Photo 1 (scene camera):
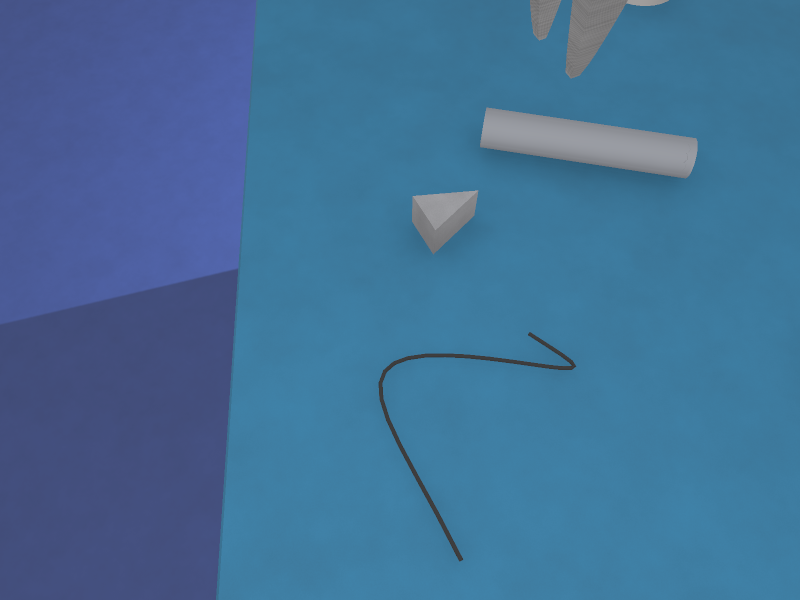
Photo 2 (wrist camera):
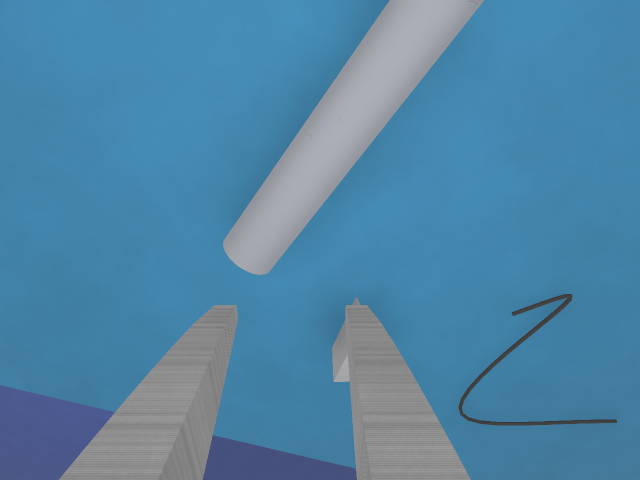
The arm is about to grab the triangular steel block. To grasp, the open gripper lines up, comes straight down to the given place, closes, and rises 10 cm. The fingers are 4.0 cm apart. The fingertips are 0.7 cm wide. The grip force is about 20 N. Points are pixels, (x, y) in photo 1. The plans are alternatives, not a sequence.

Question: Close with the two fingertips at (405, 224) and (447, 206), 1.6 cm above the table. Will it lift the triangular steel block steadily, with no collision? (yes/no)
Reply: no

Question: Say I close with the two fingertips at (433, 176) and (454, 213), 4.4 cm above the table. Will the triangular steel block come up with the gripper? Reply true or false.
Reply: false

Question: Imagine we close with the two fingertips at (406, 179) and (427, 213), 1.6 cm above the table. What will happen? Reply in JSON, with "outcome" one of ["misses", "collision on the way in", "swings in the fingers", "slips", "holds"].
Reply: {"outcome": "collision on the way in"}

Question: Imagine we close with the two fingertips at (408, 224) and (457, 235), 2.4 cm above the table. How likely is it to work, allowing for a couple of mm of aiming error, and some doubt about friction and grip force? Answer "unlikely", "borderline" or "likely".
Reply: borderline
